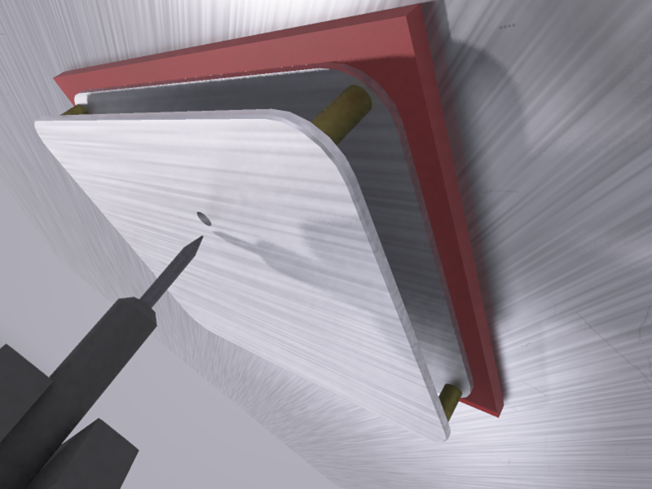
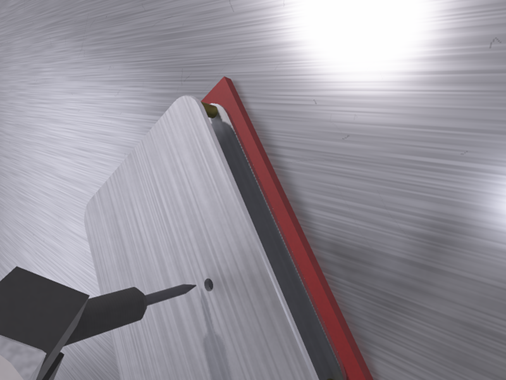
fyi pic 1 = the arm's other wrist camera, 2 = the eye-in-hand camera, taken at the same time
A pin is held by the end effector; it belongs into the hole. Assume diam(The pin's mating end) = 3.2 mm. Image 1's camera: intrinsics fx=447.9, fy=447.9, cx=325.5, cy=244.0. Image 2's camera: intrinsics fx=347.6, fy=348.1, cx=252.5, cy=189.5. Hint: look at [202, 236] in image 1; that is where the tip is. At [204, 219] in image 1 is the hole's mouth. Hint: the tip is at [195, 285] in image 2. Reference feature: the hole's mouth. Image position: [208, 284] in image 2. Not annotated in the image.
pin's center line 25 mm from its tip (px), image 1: [126, 326]
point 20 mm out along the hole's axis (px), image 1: [135, 283]
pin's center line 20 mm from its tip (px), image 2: [140, 302]
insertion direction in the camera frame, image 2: [0.63, 0.03, 0.77]
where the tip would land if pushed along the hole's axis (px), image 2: [200, 284]
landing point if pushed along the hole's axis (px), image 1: [208, 230]
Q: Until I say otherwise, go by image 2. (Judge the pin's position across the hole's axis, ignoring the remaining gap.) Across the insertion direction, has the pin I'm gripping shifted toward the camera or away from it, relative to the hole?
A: It has shifted away from the camera.
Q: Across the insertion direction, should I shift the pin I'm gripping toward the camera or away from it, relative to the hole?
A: I should shift it toward the camera.
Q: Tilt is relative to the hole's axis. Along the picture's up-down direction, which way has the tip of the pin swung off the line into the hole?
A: Upward
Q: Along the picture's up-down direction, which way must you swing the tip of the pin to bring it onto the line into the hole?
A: Downward
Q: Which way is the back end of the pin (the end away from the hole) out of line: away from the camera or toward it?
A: Away from the camera
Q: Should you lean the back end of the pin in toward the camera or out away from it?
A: toward
